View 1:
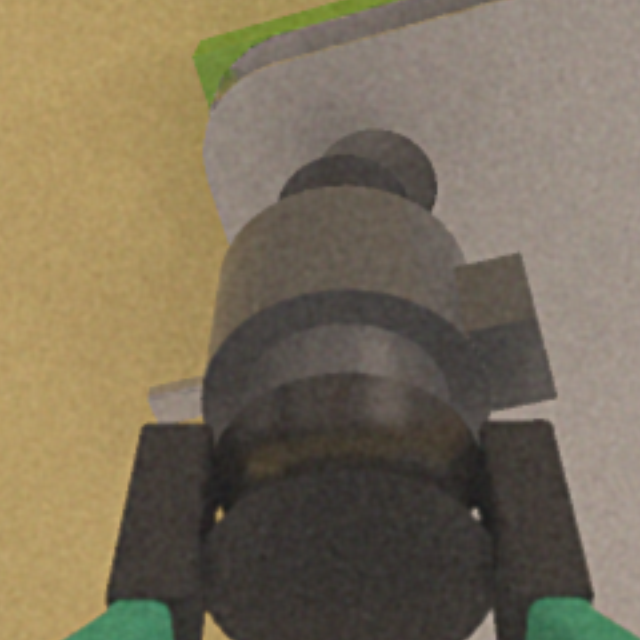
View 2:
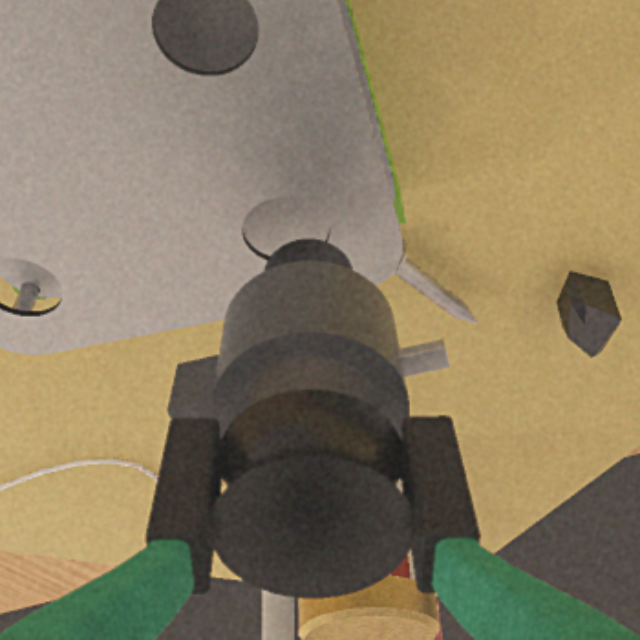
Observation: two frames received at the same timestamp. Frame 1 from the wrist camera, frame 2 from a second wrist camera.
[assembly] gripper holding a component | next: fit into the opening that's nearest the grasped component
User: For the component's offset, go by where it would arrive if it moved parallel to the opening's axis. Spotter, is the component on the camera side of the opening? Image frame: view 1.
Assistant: Yes
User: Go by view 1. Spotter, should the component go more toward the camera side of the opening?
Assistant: No
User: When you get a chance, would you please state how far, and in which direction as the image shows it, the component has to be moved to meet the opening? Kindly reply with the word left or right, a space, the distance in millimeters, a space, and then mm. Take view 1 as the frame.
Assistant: right 4.7 mm
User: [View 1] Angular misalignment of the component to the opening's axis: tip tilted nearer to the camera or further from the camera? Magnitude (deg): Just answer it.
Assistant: 11° nearer
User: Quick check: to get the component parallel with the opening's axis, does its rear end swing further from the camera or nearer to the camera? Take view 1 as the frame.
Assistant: Nearer
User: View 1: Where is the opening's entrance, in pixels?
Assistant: [374, 189]
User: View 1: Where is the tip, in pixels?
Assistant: [342, 208]
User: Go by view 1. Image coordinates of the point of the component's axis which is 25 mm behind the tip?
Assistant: [344, 322]
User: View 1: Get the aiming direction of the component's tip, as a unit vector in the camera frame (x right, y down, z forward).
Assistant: [0.01, -0.46, 0.89]
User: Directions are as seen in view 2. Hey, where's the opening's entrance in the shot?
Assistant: [285, 231]
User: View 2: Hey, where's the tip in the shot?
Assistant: [308, 275]
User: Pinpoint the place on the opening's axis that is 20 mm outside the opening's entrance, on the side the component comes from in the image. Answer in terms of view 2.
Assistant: [283, 299]
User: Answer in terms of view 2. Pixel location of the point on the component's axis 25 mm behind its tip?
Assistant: [309, 353]
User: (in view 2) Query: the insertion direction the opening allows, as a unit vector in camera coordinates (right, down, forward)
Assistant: [0.01, -0.62, 0.78]
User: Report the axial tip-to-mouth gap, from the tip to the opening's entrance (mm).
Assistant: 11.7
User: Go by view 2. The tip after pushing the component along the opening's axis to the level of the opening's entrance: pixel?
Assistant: [308, 237]
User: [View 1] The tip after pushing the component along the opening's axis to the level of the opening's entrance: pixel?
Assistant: [341, 179]
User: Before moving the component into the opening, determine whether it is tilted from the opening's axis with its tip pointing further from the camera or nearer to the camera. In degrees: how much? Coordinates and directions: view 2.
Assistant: 11° further
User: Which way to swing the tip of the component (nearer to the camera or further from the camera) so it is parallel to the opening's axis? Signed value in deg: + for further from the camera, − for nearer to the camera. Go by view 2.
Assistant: -11
